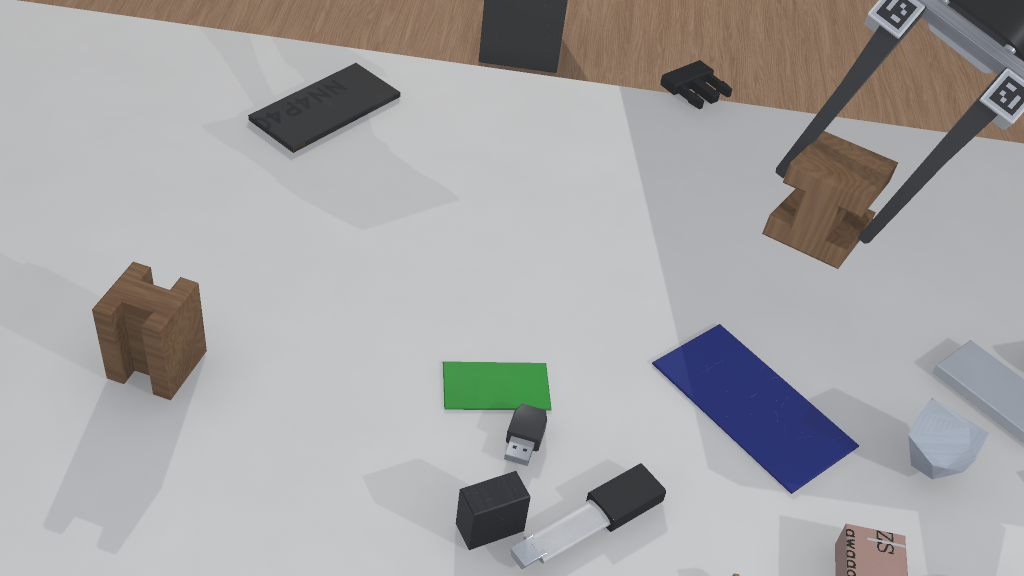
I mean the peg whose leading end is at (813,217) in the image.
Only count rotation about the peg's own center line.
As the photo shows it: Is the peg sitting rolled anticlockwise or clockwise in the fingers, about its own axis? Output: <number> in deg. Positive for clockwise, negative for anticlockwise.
-15.9
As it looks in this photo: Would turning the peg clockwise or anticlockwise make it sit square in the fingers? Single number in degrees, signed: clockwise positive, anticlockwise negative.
15.9
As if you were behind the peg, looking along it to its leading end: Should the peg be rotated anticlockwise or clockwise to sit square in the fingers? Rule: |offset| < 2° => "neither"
Anticlockwise
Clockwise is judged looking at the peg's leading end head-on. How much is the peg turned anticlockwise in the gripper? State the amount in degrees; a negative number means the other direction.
15.9
